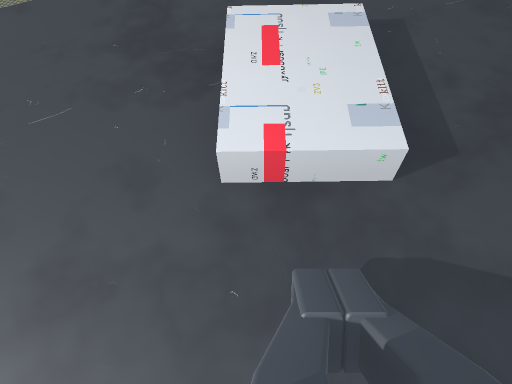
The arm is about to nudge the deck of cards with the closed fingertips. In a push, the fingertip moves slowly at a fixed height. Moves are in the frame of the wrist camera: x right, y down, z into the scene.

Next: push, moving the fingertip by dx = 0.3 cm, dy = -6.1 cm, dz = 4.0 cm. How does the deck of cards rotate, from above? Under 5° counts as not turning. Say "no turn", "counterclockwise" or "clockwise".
no turn

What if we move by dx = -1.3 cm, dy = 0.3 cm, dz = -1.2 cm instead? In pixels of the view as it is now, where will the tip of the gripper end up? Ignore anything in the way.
(284, 318)
